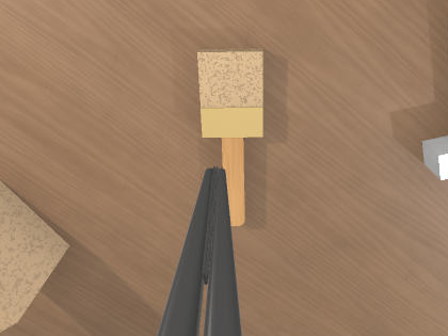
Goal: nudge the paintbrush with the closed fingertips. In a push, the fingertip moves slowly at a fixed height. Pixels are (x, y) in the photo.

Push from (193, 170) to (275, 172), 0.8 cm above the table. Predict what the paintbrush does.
It slides, and turns counterclockwise by about 35° (seen from above).
